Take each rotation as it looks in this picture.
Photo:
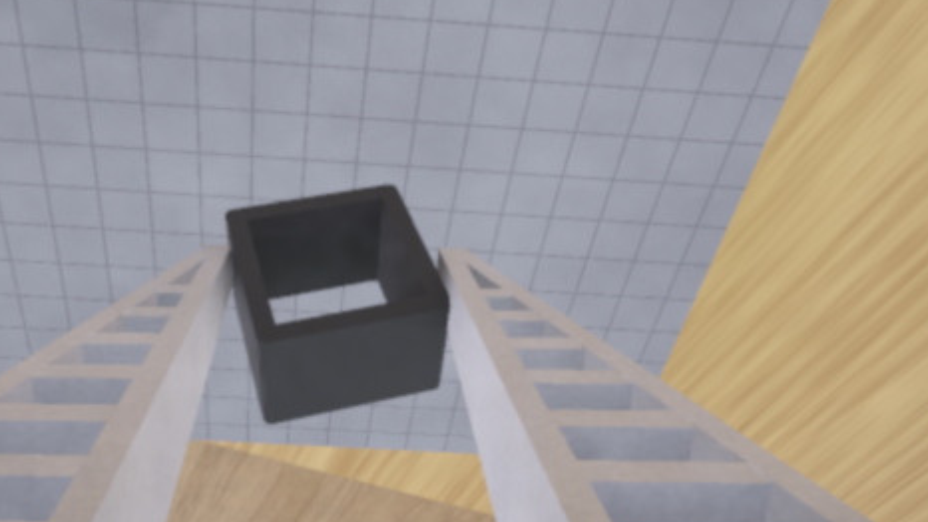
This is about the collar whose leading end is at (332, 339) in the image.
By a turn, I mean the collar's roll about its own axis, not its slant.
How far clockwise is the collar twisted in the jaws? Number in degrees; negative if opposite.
-15.2
